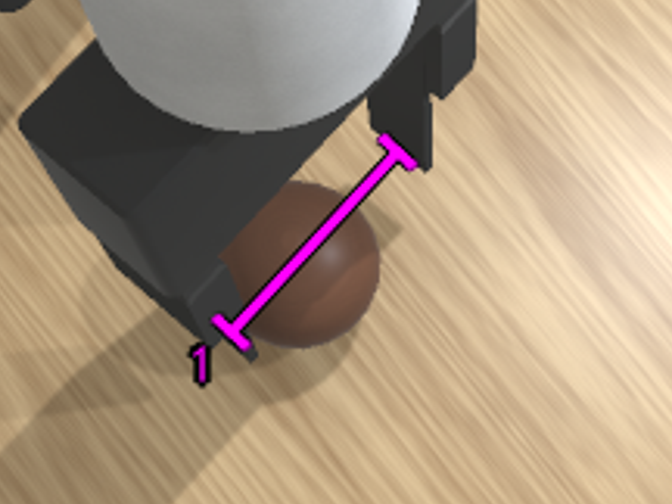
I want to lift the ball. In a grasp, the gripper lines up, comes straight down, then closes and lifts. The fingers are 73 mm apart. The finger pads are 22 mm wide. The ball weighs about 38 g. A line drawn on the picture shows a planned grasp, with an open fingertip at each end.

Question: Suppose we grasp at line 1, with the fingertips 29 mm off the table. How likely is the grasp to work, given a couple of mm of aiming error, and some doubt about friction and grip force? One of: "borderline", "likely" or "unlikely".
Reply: likely
